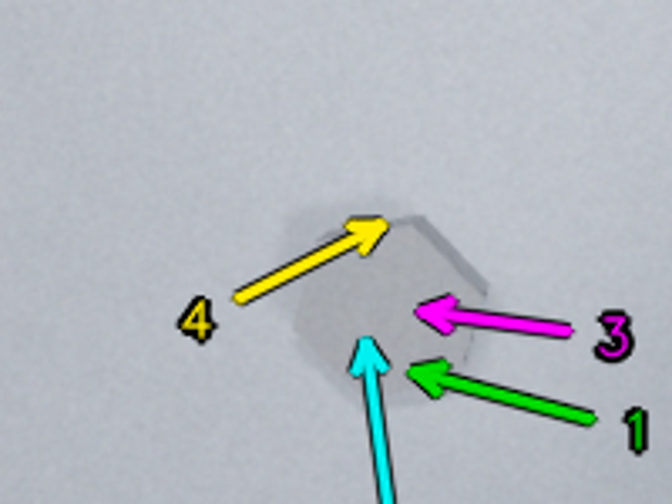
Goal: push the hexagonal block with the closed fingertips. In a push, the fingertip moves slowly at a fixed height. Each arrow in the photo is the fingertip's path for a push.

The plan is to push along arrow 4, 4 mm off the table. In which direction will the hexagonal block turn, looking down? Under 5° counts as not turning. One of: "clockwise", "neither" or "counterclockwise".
clockwise

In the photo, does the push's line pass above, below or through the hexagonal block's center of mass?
Above it

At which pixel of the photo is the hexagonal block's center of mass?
(392, 307)

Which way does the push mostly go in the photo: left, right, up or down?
right

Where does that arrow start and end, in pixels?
From (239, 298) to (380, 225)
